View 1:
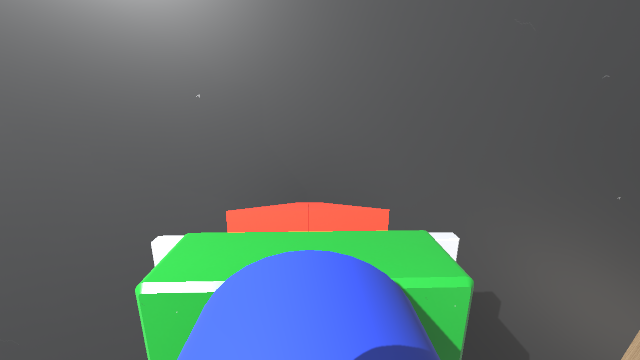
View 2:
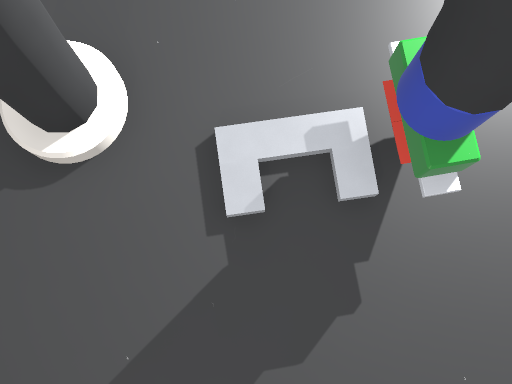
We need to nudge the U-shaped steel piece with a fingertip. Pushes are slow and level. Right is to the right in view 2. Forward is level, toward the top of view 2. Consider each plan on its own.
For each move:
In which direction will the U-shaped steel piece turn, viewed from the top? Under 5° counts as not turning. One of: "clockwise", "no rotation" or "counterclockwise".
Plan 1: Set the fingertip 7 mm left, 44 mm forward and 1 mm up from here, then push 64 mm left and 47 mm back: clockwise
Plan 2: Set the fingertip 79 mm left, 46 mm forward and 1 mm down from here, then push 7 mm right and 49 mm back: clockwise
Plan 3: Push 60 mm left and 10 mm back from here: no rotation
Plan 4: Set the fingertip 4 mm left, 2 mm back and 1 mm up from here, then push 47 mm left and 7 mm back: no rotation
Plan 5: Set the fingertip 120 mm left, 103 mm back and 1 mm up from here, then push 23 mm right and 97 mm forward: clockwise
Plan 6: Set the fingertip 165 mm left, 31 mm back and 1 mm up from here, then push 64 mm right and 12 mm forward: no rotation
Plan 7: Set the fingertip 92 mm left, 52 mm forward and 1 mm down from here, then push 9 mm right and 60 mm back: no rotation
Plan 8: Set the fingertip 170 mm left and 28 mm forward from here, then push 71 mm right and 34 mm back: counterclockwise
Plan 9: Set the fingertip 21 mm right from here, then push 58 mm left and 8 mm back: no rotation
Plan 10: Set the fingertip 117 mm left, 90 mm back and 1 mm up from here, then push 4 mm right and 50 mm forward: clockwise
